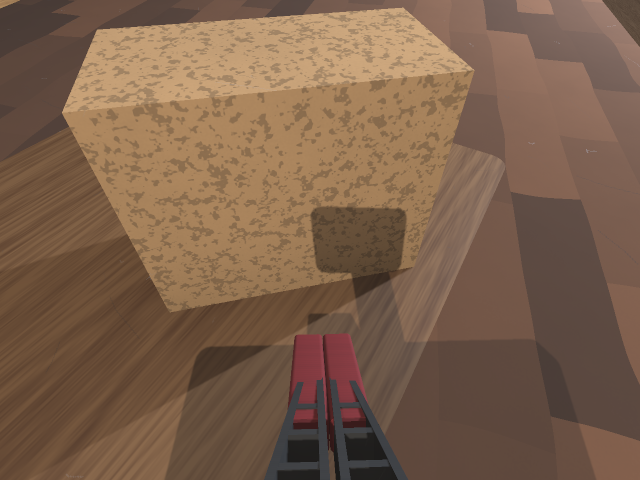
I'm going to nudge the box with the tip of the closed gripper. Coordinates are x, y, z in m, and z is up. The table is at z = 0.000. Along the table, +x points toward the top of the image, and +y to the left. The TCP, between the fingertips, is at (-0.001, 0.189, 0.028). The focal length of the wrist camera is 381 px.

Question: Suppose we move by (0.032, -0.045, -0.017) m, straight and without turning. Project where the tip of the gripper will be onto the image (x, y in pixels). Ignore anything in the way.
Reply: (430, 294)

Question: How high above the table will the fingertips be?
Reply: 0.011 m

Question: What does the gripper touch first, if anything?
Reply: Nothing

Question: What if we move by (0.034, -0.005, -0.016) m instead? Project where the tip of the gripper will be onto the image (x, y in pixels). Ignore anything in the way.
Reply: (334, 286)

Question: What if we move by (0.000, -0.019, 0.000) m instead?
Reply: (381, 345)
